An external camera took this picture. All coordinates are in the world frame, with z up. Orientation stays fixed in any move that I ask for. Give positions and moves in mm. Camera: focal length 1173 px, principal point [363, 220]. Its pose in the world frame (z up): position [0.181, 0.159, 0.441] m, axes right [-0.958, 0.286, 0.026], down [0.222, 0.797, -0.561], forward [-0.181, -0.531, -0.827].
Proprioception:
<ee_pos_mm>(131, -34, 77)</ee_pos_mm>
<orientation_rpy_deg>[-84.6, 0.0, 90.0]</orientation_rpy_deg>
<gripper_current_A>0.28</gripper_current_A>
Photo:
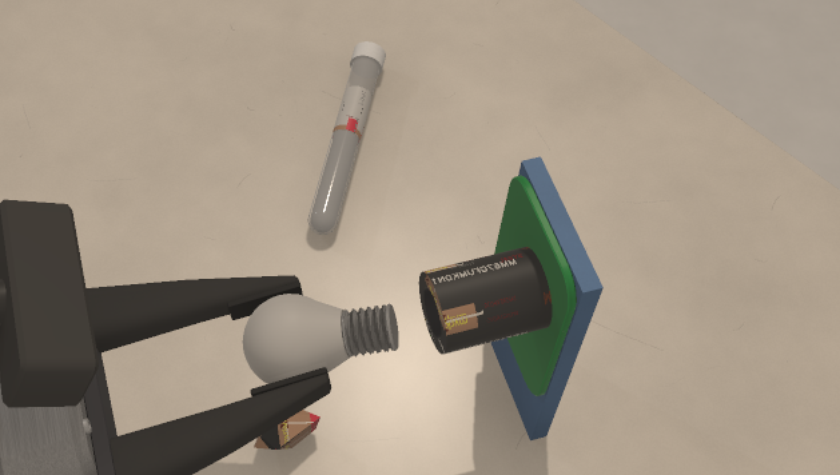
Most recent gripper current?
0.28 A

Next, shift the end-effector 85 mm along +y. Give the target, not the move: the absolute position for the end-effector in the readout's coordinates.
(131, 51, 77)
